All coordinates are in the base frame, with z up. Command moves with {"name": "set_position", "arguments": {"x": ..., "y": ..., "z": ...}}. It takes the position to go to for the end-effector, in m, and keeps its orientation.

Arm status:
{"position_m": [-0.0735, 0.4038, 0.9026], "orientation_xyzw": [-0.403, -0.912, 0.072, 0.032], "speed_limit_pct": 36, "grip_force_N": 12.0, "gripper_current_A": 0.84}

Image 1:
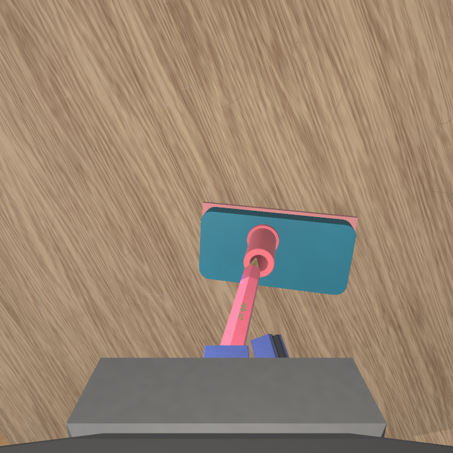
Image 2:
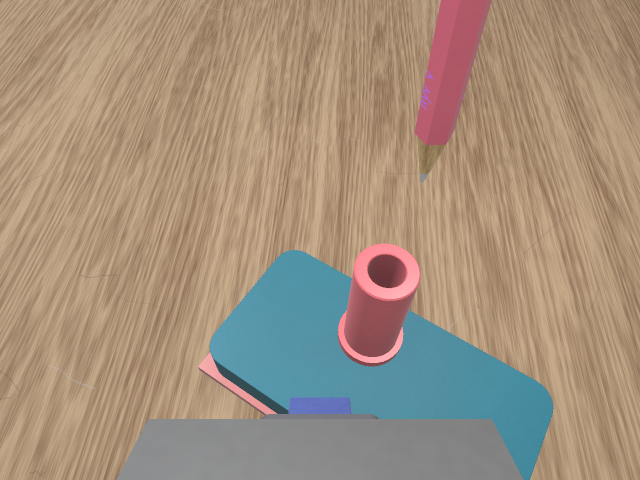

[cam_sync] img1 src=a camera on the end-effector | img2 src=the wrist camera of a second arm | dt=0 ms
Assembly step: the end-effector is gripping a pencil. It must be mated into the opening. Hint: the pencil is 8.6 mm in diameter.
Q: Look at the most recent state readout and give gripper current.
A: 0.84 A
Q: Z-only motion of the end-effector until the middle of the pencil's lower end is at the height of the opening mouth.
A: {"name": "set_position", "arguments": {"x": -0.0735, "y": 0.4038, "z": 0.8787}}
